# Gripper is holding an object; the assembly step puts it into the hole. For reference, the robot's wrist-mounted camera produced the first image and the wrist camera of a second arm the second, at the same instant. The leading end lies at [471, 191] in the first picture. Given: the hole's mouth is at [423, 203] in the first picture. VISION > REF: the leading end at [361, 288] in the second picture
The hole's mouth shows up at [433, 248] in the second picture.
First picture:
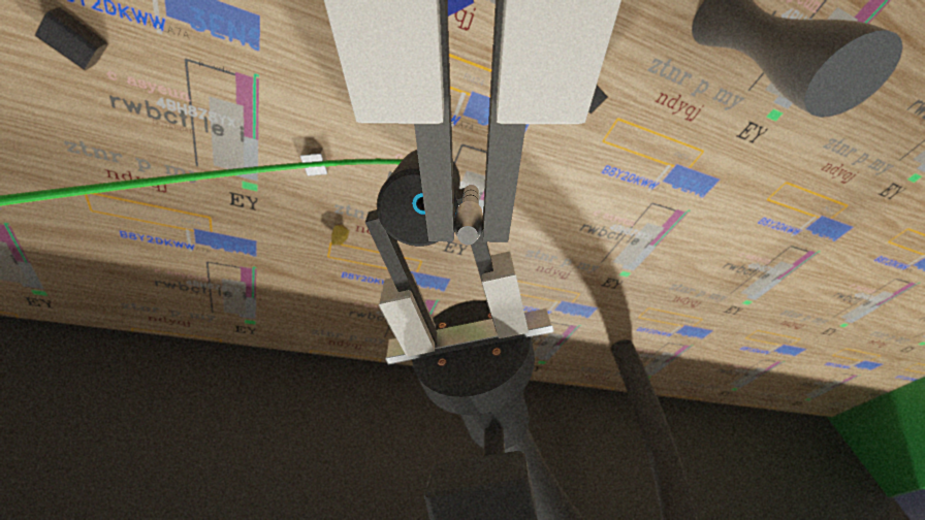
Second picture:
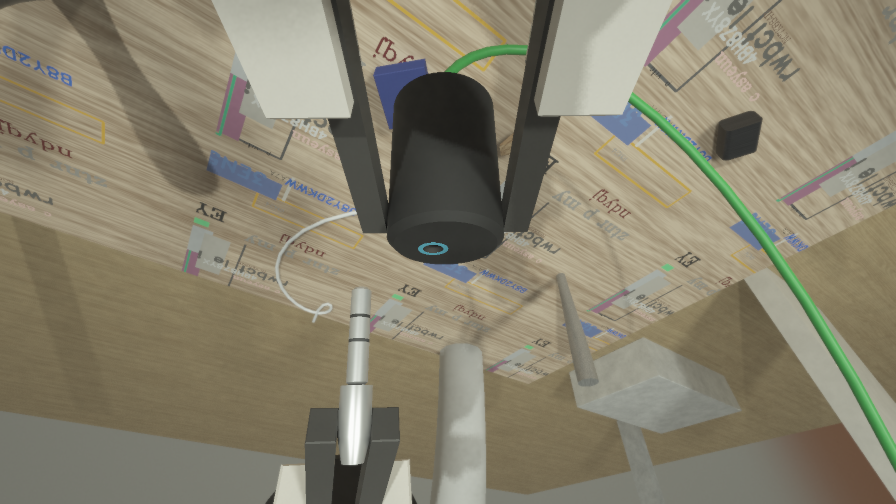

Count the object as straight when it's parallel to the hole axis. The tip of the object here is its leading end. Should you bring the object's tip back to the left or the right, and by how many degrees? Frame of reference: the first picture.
The left, 1.5°
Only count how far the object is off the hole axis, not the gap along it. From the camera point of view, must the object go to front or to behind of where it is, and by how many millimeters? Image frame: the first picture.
To behind, 13.6 mm
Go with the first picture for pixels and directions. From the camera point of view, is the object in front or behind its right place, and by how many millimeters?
In front, 13.6 mm
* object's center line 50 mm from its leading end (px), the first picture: [467, 235]
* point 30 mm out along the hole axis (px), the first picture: [414, 227]
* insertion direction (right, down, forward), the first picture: [0.03, -0.44, 0.90]
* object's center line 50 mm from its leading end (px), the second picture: [352, 462]
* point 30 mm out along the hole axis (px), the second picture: [433, 340]
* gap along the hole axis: 12.2 mm
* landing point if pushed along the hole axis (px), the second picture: [364, 254]
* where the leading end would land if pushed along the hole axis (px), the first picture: [471, 183]
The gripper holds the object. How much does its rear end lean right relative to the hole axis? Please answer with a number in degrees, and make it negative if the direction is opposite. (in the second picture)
+1.3
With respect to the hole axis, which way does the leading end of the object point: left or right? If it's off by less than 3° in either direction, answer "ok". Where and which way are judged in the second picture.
ok
